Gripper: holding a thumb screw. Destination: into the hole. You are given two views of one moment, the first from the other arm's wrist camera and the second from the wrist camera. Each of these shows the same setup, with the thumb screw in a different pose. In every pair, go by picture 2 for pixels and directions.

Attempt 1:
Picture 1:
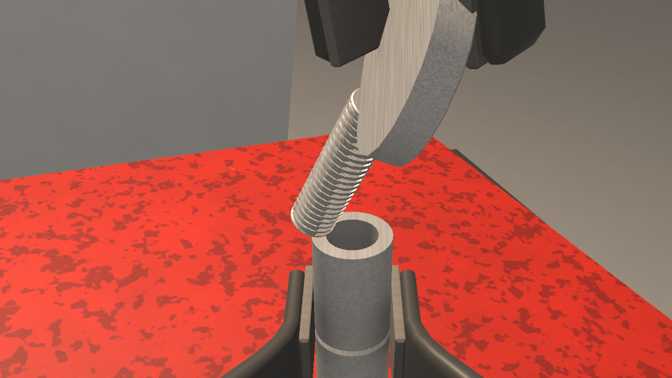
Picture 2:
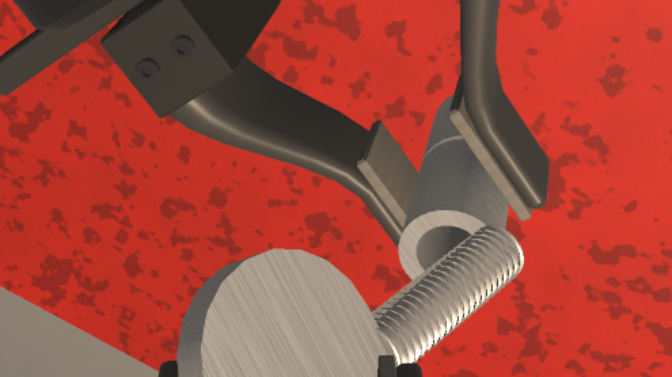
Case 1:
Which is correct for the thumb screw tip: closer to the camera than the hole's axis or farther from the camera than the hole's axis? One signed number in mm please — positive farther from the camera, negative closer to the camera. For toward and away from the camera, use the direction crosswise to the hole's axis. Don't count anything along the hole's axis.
-3.8

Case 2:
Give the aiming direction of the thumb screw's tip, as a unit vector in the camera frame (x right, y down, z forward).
[0.64, -0.43, 0.64]

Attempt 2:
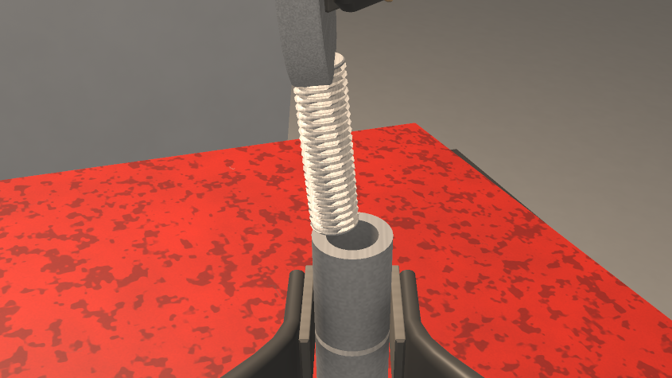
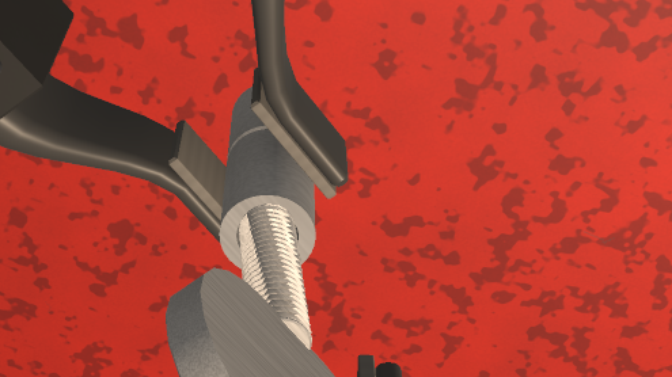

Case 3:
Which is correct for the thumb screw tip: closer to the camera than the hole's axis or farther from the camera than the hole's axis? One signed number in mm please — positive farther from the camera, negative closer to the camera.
-5.5

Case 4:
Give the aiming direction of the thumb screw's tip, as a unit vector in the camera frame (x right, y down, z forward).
[-0.07, -0.51, 0.86]

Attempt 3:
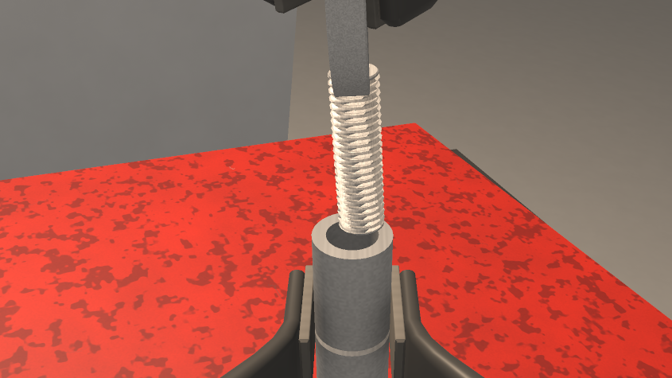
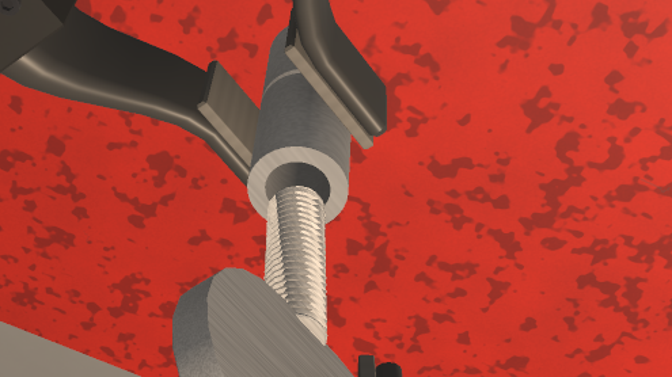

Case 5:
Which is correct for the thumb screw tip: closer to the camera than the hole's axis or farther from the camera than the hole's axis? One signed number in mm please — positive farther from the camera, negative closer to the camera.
3.2

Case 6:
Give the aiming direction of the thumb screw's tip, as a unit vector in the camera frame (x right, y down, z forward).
[0.01, -0.58, 0.82]
